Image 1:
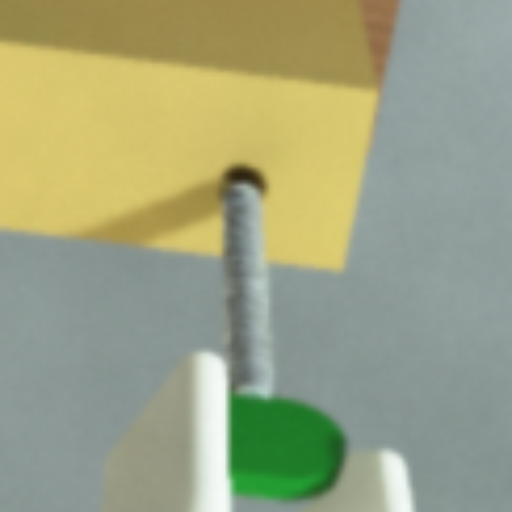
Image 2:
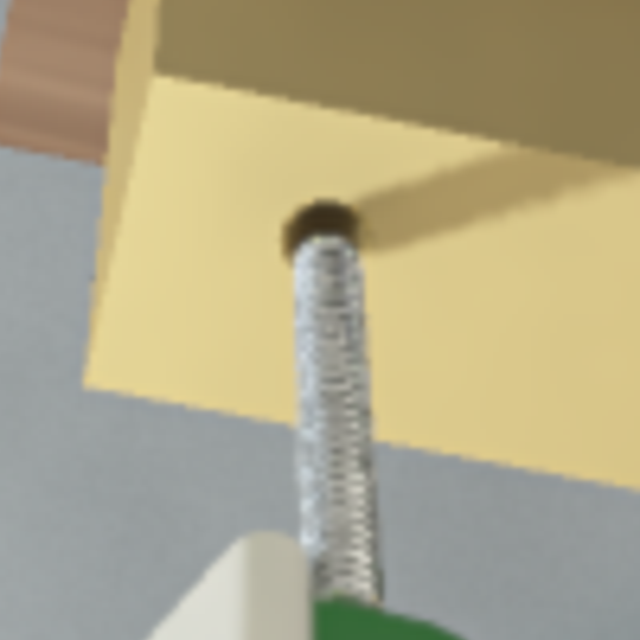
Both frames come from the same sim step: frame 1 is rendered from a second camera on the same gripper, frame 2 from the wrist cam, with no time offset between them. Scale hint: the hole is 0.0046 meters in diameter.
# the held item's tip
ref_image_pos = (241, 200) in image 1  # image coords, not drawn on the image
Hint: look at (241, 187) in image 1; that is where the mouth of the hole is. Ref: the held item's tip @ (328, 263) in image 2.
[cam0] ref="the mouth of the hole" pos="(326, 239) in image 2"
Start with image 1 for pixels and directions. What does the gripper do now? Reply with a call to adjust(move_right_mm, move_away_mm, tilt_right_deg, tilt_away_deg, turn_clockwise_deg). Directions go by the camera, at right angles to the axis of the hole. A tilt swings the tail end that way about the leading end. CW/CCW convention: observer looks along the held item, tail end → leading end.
adjust(0.0, 0.0, 0, 0, 0)

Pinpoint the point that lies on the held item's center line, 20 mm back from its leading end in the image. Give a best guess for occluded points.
(246, 309)

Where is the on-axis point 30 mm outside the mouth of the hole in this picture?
(248, 354)

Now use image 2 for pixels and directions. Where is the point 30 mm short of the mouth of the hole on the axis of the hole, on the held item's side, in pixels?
(340, 531)

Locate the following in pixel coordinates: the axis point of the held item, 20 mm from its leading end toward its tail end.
(336, 452)

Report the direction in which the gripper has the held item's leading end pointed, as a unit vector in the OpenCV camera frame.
[0.00, -0.40, 0.92]

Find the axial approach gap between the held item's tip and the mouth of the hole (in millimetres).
2.8

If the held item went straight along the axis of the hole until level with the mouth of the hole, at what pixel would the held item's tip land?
(326, 239)

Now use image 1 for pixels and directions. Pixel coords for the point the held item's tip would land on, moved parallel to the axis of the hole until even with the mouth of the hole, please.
(241, 187)
